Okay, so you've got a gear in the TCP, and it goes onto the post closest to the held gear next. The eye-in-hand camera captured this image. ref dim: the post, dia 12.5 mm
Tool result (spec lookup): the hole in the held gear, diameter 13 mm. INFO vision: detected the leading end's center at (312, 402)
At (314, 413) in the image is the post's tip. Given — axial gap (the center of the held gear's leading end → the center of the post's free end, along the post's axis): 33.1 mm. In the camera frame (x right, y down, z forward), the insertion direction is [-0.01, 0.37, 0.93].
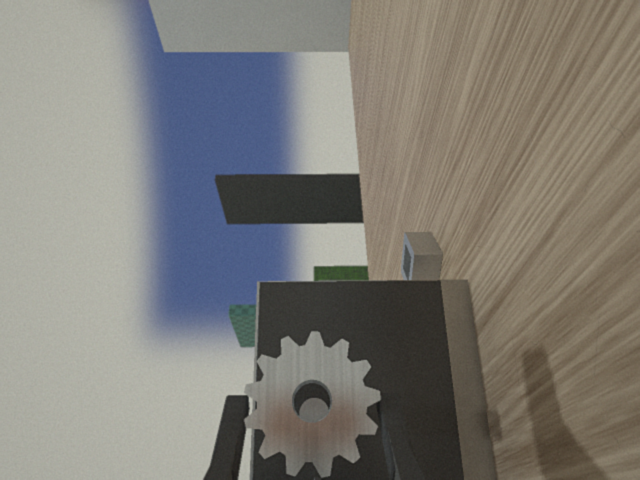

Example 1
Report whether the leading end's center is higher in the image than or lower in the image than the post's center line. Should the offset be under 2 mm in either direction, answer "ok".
higher
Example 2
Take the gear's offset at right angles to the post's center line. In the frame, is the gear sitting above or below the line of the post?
Above
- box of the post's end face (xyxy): [299, 398, 329, 429]
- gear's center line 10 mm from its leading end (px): (312, 401)
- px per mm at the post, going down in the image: 2.6
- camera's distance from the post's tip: 20.0 cm
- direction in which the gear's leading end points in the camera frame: [-0.01, 0.37, 0.93]
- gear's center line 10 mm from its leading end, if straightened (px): (312, 401)
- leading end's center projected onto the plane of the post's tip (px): (312, 404)
